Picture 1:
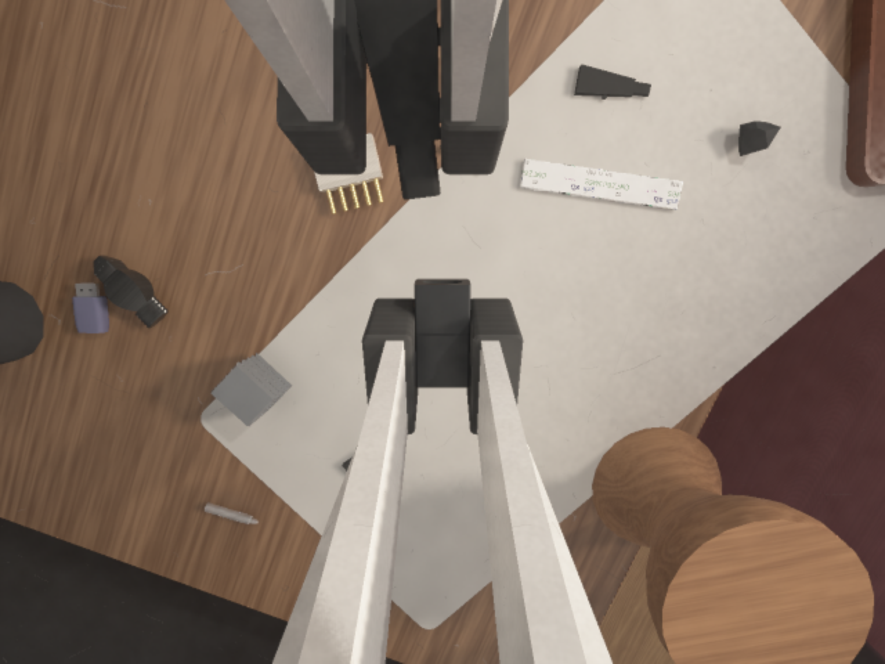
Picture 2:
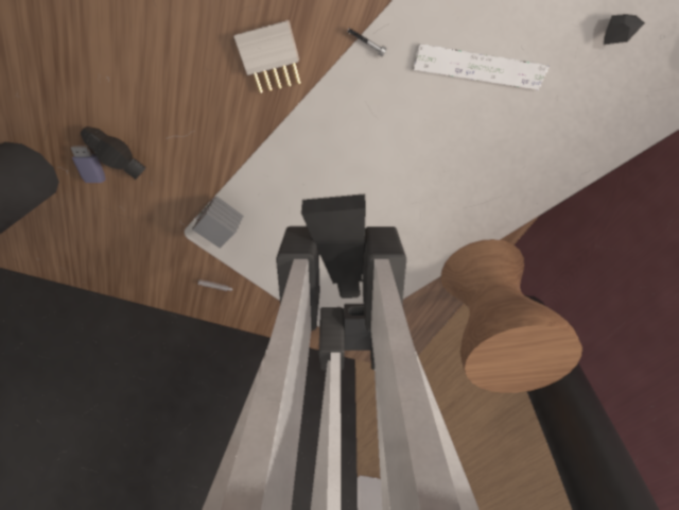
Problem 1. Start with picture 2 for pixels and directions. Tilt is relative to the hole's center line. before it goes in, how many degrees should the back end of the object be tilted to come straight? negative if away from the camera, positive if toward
-8.5°
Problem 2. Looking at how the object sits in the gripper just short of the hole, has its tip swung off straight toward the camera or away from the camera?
Its tip has swung 8.5° away from the camera.
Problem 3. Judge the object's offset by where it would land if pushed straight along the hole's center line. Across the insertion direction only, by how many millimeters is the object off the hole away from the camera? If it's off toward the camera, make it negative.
-6.6 mm
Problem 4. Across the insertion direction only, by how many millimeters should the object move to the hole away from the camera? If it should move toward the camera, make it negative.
+6.6 mm
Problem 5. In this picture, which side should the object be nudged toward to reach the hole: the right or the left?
It should be nudged toward the right.
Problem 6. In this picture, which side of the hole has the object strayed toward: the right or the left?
It has strayed toward the left.
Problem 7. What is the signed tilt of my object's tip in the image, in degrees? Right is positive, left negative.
6.2°
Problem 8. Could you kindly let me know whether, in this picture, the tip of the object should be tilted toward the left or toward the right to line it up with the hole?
The tip should be tilted toward the left.
